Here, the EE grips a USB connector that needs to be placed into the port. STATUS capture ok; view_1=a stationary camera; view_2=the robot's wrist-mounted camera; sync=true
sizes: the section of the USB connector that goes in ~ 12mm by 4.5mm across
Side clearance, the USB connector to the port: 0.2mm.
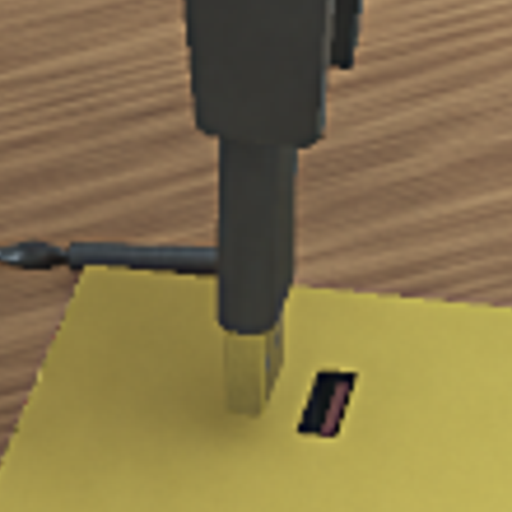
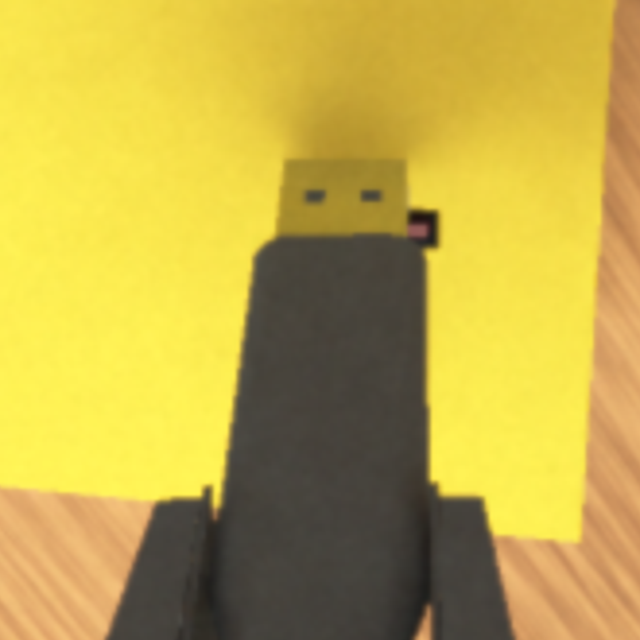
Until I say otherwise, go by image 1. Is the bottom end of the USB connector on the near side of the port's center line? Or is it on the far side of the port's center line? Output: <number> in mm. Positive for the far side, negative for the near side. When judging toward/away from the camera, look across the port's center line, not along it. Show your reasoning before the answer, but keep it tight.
Image 1: tip at (254, 388), port at (327, 403)
Image 2: tip at (346, 176), port at (378, 225)
Let g be the gap along the axis, d the offset away from image 1's camera, and s the offset to the right in image 1
s ≈ -8.5 mm
In image 1 it looks 2.2 mm out along the axis: 0.78 g + 0.63 d + 0.01 s = 2.2
In image 2 it looks -4.0 mm across the axis (right is positive): 0.91 d + 0.41 s = -4.0
Solving: g = 3.4 mm, d = -0.6 mm
Final answer: -0.6
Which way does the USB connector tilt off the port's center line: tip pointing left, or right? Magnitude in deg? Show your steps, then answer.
Tip at (254, 388)
30 mm back along its center line: (257, 168)
If it were straight, that would be at (240, 182)
The difference has a component of 17.8 px right
At about 8.79 px/mm, that's 17.8 / 8.79 = 2.0 mm
Its rear end leans asin(2.0 / 30) = 4° that way, so its tip points left
Final answer: Left, 4°
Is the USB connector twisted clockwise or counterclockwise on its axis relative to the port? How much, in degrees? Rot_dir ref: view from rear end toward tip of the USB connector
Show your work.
Across its tip, its midline runs from (235, 386) to (273, 391)
Matched to the port, that would run from (235, 385) to (272, 391)
So it's rolled about 1° counterclockwise
Final answer: Counterclockwise, 1°
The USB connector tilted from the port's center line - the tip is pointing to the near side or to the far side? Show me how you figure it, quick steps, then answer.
Tip at (254, 388)
30 mm back along its center line: (257, 168)
If it were straight, that would be at (240, 182)
The difference has a component of 14.6 px to the far side
At about 5.15 px/mm, that's 14.6 / 5.15 = 2.8 mm
Its rear end leans asin(2.8 / 30) = 5° that way, so its tip points to the near side
Final answer: Near side
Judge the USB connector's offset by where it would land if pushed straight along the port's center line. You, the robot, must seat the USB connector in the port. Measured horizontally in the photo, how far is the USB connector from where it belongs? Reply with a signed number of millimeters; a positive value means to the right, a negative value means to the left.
-8.5 mm
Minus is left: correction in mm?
8.5 mm
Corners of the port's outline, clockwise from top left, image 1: (318, 368), (358, 373), (336, 438), (295, 433)
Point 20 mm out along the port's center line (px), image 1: (320, 268)
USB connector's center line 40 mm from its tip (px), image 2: (323, 533)
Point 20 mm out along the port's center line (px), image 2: (349, 370)
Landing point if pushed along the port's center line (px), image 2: (351, 155)
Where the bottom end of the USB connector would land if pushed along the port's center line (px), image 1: (255, 410)
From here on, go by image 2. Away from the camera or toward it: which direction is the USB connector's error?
Toward the camera.
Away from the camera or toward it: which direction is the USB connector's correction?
Away from the camera.
